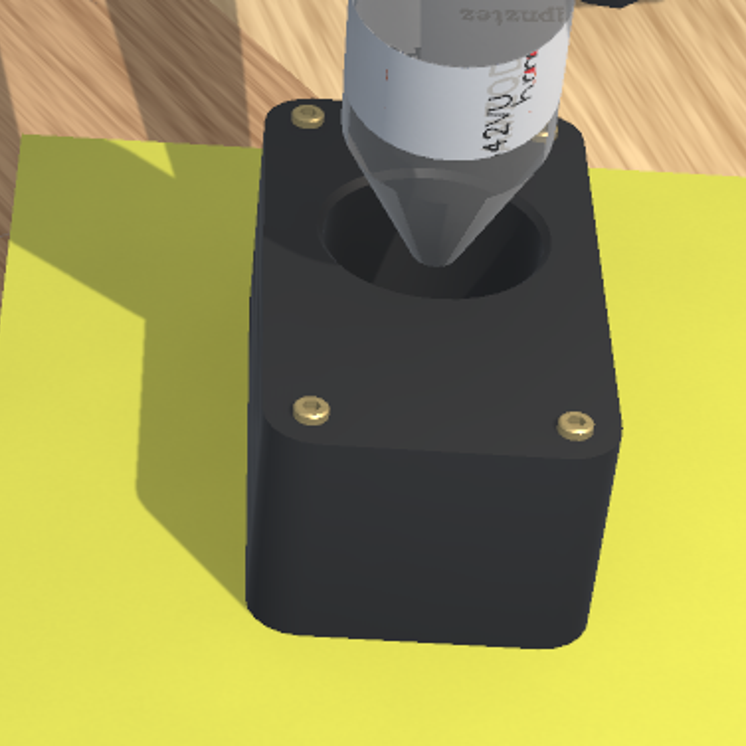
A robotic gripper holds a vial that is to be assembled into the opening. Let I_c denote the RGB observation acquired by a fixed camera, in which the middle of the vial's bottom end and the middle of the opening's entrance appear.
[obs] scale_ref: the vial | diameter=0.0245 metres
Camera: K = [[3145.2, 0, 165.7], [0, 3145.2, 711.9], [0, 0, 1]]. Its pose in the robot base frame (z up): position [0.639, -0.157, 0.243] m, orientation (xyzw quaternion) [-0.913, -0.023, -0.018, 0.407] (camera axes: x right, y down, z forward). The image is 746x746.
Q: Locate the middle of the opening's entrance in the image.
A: (433, 231)

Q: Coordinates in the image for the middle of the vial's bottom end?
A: (435, 247)

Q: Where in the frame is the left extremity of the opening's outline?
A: (324, 218)

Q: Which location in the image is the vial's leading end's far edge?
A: (437, 227)

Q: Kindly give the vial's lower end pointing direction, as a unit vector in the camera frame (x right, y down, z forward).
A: [0.00, 0.53, 0.85]

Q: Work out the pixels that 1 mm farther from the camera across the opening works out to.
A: 4.5

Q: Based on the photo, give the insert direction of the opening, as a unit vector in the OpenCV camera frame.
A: [-0.05, 0.74, 0.67]

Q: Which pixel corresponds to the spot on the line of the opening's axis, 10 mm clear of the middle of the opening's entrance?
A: (442, 161)

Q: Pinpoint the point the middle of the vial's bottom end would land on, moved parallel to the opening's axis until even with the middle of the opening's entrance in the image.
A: (434, 254)

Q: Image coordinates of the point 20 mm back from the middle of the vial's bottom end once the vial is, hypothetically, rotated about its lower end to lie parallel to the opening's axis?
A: (454, 102)

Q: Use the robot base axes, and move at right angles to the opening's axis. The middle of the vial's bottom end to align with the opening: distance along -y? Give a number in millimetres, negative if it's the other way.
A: -4.9

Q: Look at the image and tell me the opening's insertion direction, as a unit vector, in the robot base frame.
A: [0.00, 0.00, -1.00]

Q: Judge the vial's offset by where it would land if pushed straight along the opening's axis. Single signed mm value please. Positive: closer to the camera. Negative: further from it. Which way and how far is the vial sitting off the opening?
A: 4.9

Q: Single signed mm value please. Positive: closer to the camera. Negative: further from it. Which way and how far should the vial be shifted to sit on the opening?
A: -4.9

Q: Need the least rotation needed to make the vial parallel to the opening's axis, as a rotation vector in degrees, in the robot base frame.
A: [-16, 3, 0]

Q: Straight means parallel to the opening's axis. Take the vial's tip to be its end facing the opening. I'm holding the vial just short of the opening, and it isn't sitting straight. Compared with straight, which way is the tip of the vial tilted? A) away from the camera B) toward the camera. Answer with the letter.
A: A

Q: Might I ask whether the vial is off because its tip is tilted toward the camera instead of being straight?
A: No

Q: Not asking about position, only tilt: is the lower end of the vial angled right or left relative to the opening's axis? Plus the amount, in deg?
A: 1 degree right

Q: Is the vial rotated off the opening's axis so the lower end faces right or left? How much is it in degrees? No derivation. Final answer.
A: 1 degree right
